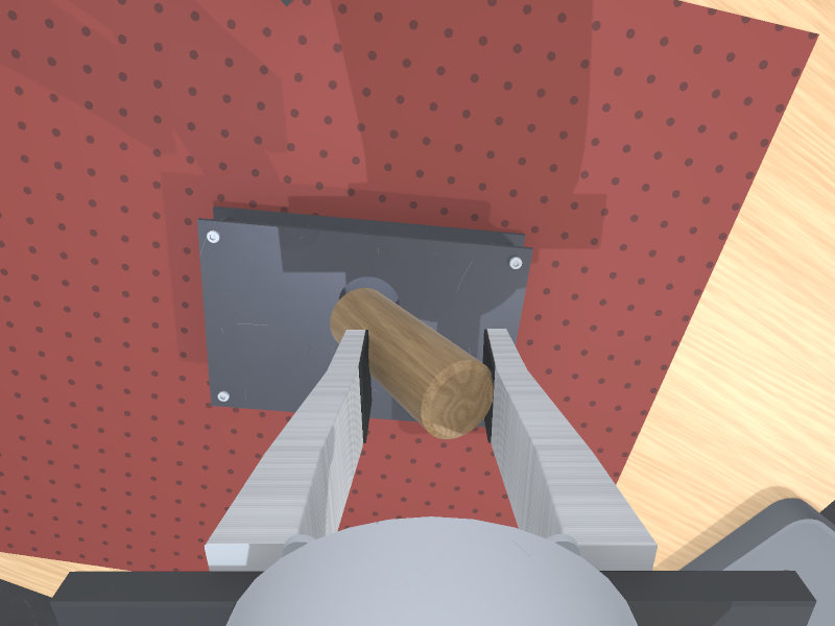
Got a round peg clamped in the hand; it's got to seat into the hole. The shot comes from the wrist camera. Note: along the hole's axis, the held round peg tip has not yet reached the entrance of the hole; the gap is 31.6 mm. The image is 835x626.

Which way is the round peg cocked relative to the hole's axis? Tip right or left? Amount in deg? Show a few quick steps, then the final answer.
Tip at (358, 317)
50 mm back along its center line: (441, 385)
If it were straight, that would be at (337, 408)
The difference has a component of 97.1 px right
At about 4.13 px/mm, that's 97.1 / 4.13 = 23.5 mm
Its rear end leans asin(23.5 / 50) = 28° that way, so its tip points left
Answer: Left, 28°

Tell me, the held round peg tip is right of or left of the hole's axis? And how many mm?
Left, 2.5 mm

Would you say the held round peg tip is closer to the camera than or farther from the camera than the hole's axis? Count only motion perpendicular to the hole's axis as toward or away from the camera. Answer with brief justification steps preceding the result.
Tip at (358, 317), hole at (368, 305)
Gap along the axis ≈ 31.6 mm
Pushed straight in, it lands at (367, 280)
Its miss has a component of 24.0 px closer to the camera
Scale that way ≈ 2.47 px/mm
Offset = 24.0 / 2.47 = 9.7 mm
Answer: Closer

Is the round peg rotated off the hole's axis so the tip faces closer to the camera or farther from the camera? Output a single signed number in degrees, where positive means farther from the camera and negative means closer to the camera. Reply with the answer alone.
+10

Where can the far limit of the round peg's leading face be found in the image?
(355, 342)

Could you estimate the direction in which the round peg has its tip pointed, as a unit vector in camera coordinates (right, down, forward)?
[-0.49, -0.33, 0.81]

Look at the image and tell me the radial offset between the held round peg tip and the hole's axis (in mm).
10.0 mm
